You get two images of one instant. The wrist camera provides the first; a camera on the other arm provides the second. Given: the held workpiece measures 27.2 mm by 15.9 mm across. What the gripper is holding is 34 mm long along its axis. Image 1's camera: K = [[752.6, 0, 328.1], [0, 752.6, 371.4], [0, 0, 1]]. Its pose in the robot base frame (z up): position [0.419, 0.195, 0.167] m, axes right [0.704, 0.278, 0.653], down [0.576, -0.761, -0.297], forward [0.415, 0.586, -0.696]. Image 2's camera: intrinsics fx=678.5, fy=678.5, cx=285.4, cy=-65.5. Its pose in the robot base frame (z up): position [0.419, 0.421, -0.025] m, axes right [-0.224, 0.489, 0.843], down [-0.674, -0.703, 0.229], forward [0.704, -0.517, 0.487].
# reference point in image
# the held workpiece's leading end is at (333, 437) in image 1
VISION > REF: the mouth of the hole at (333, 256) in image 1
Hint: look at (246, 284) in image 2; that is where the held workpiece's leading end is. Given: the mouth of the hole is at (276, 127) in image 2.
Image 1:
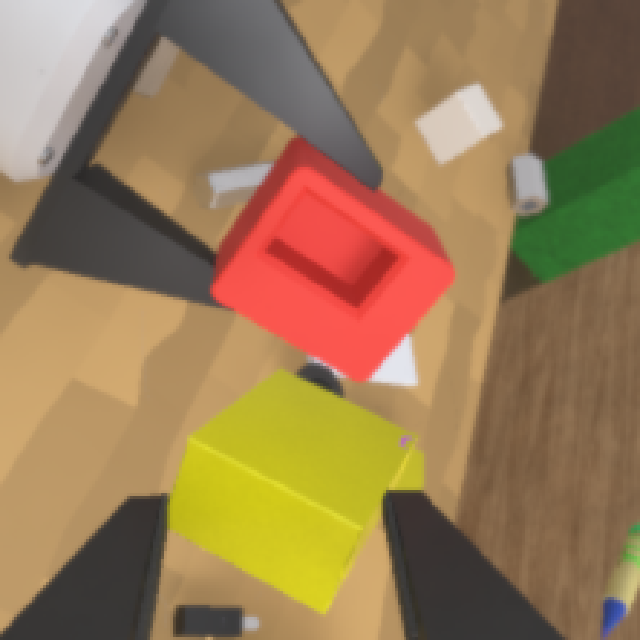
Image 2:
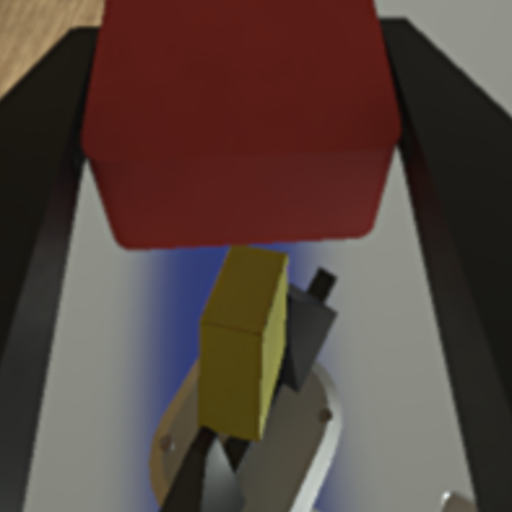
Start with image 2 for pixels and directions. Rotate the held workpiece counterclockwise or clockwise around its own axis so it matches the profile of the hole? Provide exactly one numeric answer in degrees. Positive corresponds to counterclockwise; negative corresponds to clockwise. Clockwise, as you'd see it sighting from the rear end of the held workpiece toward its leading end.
-17
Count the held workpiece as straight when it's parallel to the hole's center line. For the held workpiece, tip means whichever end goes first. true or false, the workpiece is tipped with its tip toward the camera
false
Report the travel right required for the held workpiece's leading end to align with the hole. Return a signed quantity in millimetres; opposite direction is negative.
6.2
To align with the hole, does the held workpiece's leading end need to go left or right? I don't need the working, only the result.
Right
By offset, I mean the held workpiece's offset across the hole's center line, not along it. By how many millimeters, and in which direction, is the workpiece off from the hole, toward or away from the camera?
1.8 mm toward the camera
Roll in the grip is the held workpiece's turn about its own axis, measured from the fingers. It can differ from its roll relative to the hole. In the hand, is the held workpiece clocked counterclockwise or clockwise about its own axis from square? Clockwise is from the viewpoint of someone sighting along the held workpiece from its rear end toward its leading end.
Clockwise
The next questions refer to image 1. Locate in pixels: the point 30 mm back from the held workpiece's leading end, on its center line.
(267, 515)
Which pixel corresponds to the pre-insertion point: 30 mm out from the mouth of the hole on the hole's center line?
(342, 310)
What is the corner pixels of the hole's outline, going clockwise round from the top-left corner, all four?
(306, 195), (401, 259), (357, 312), (264, 254)
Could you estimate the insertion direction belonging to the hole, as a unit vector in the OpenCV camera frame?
[-0.07, -0.53, 0.85]
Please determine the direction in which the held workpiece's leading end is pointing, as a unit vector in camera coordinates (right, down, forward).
[0.33, -0.29, 0.90]
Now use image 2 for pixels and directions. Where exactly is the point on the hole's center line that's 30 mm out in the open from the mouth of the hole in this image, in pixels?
(273, 202)
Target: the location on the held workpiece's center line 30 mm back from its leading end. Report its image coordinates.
(243, 375)
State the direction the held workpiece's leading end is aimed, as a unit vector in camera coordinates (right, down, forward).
[0.04, -0.96, -0.29]
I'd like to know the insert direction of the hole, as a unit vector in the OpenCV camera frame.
[0.03, -0.73, -0.69]
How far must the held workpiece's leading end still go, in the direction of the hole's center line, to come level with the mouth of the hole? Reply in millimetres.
71.1 mm
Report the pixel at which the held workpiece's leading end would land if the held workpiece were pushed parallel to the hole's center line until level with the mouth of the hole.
(242, 136)
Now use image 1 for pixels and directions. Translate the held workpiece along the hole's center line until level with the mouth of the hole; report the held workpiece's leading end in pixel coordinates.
(314, 272)
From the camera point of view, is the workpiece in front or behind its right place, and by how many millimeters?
Behind, 3.5 mm
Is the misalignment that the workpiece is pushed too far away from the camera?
Yes
